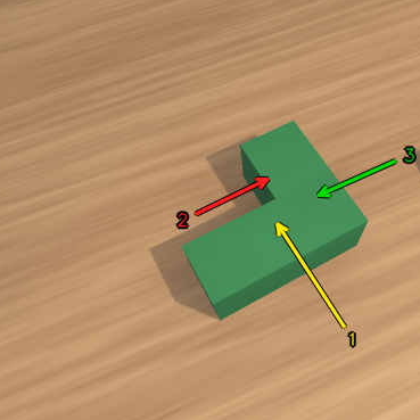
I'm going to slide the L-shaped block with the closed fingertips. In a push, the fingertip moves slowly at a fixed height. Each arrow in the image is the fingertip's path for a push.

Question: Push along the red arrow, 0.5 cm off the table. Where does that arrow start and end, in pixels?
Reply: From (196, 213) to (266, 179)

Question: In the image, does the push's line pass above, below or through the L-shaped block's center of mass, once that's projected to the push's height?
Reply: Above it

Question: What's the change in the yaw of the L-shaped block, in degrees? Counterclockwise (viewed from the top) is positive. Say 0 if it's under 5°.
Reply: -28
